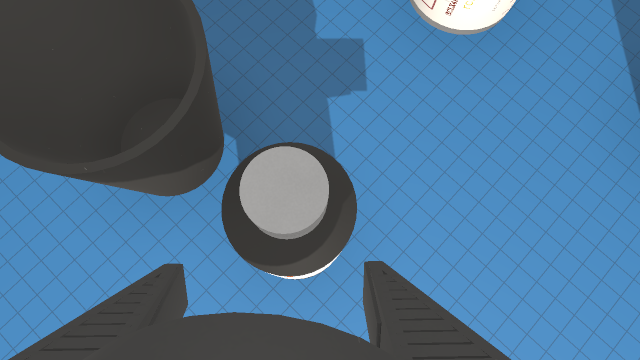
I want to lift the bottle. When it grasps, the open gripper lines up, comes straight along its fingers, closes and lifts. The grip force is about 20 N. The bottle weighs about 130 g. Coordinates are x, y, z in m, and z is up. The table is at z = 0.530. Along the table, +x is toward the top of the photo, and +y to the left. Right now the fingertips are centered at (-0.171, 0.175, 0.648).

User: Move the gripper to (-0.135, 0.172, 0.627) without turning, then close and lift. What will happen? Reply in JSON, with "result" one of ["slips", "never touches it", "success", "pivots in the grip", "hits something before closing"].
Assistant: {"result": "success"}

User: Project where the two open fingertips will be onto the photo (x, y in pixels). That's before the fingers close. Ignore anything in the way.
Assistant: (217, 172) and (360, 171)

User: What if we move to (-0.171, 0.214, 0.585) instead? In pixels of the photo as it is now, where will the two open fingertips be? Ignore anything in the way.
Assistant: (130, 285) and (248, 283)
